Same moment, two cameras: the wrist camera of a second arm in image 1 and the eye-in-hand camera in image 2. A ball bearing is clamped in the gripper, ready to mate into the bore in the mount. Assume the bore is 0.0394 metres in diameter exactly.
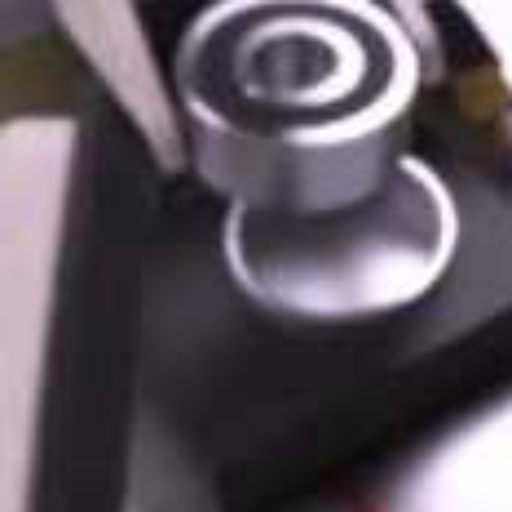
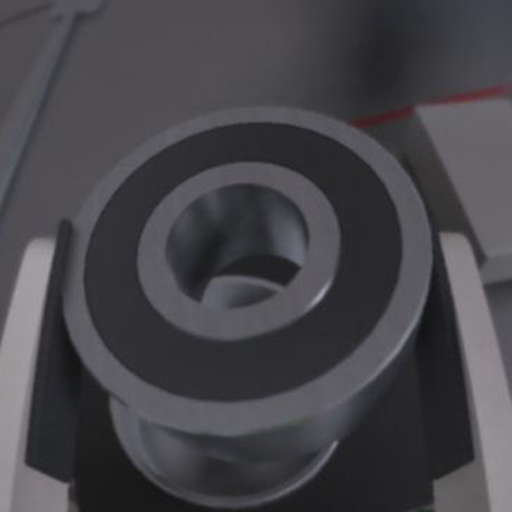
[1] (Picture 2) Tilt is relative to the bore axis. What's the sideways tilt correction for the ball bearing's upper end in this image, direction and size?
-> Right, 7°
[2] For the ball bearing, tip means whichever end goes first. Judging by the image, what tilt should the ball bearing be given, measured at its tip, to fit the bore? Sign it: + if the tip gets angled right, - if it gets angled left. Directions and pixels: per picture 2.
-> -7°
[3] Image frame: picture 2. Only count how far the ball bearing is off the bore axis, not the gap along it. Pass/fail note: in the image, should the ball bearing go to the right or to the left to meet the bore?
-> To the left
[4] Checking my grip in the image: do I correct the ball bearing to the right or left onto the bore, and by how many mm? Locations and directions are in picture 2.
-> Left, 6.3 mm
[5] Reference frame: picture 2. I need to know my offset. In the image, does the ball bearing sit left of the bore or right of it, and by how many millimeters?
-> Right of it, 6.3 mm
